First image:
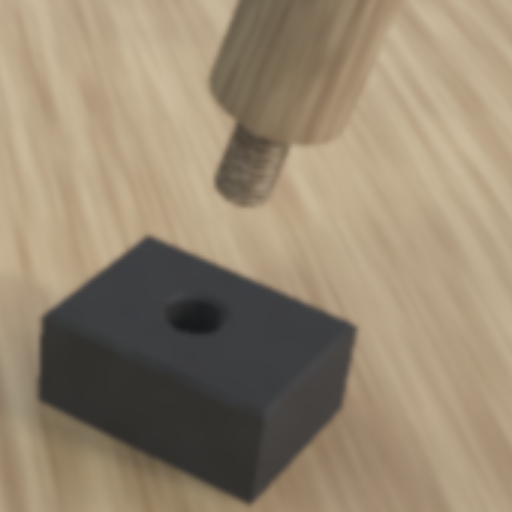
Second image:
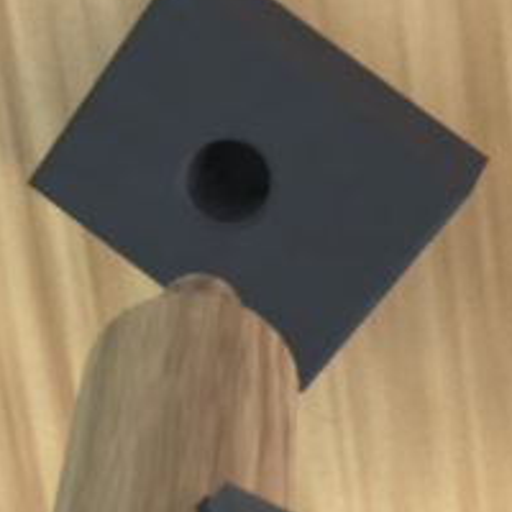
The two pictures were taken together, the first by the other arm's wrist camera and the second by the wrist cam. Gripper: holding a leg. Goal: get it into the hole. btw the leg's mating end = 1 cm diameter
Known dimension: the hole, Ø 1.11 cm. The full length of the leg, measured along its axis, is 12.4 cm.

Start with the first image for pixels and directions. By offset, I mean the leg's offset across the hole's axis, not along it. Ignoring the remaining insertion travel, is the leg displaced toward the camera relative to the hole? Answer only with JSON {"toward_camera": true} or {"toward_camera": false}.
{"toward_camera": true}
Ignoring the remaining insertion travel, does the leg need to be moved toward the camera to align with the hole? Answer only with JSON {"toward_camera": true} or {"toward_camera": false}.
{"toward_camera": false}
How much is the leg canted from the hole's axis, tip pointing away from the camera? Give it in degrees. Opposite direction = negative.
7
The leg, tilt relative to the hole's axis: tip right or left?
Left
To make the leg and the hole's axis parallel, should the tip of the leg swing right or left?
Right
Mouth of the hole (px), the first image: (194, 312)
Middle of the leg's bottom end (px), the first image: (240, 190)
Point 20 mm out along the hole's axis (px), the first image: (205, 220)
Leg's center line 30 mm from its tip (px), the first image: (300, 46)
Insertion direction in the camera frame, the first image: [-0.06, 0.72, 0.69]
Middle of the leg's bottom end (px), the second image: (198, 311)
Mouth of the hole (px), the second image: (226, 183)
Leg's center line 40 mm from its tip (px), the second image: (176, 487)
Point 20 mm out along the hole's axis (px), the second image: (186, 222)
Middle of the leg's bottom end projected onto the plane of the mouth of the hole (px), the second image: (258, 240)
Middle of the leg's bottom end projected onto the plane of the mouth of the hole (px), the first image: (221, 338)
